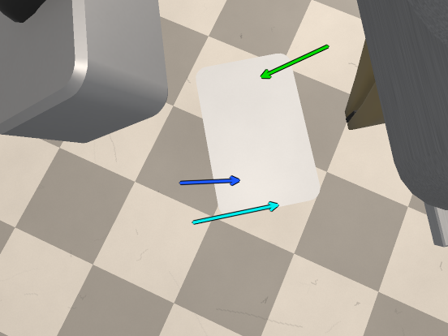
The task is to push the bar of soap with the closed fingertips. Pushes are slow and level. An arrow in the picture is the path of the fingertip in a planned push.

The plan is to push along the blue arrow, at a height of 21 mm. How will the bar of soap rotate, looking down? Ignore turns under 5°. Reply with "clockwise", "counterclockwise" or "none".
counterclockwise
